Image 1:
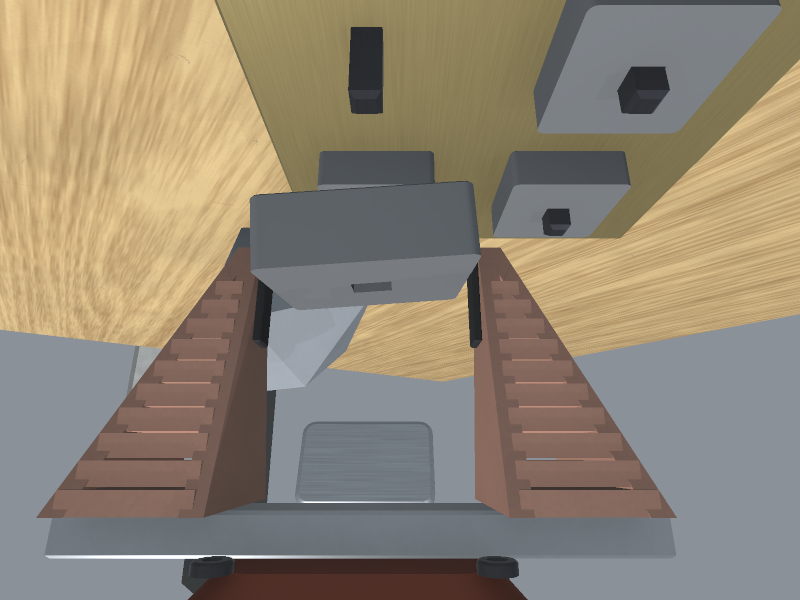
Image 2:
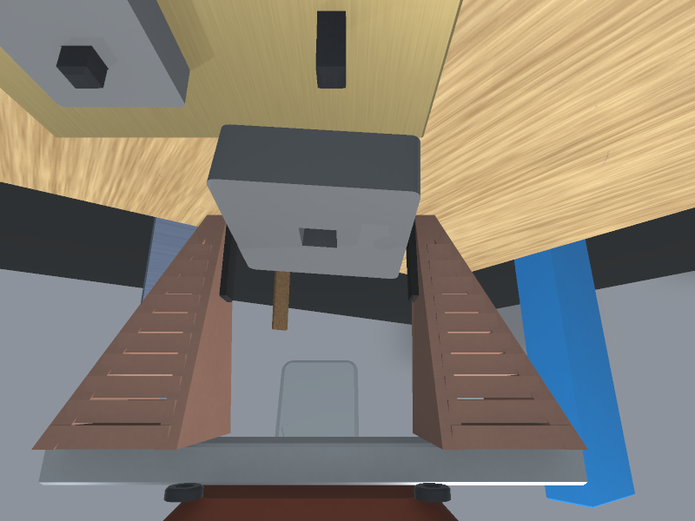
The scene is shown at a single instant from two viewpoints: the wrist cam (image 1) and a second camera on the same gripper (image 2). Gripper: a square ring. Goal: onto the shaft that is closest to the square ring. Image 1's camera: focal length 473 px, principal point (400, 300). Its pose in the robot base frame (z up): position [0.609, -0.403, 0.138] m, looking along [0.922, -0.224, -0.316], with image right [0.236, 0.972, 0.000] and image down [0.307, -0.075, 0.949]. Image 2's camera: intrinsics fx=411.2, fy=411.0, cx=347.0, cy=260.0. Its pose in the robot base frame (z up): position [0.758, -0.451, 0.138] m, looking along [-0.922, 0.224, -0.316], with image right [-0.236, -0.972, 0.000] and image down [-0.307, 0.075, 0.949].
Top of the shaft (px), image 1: (365, 106)
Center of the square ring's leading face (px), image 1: (368, 226)
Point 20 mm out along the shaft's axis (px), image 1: (363, 191)
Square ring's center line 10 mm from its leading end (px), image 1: (371, 277)
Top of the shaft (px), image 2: (331, 81)
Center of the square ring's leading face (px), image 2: (324, 188)
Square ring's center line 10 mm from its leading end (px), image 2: (319, 230)
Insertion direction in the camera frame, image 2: [0.00, -0.95, 0.32]
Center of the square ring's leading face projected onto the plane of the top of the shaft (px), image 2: (326, 81)
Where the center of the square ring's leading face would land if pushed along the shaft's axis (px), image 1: (371, 106)
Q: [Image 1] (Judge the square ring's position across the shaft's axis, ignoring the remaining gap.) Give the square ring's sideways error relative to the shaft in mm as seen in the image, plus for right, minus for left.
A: +1.1 mm
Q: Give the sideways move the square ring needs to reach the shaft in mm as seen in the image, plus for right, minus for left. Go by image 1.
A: -1.1 mm
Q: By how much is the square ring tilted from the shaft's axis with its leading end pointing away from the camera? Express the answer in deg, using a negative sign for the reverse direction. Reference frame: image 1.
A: -7
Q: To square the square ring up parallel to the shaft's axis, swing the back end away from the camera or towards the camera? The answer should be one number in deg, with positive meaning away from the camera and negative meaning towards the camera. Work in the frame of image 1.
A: -7
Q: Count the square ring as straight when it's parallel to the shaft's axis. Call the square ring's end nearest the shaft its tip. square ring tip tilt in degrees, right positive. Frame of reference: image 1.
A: -5
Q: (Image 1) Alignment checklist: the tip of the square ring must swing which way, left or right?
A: right
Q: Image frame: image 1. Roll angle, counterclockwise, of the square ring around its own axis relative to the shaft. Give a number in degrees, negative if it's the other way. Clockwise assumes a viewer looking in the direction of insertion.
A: 0
